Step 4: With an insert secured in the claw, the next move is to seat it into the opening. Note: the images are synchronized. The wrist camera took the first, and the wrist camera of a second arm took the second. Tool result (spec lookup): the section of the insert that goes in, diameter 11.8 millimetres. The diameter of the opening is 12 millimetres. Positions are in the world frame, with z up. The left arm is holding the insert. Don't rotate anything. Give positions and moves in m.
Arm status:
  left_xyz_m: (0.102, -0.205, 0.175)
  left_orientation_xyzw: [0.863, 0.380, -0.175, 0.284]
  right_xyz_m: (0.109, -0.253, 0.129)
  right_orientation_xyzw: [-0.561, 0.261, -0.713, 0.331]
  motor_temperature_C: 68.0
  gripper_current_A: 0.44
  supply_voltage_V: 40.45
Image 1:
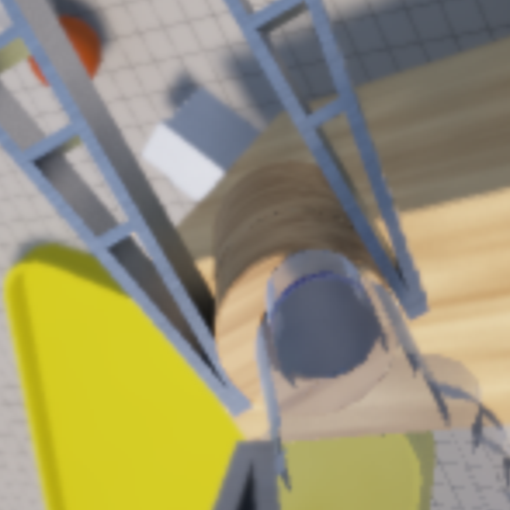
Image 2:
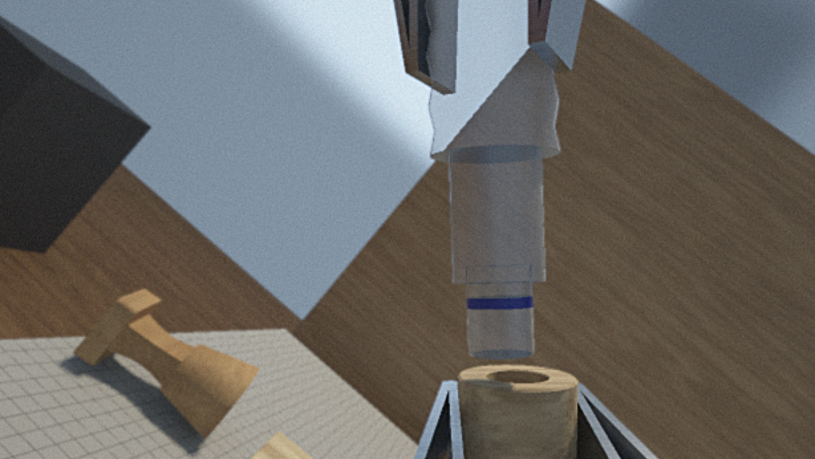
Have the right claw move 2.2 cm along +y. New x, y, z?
(0.109, -0.231, 0.129)
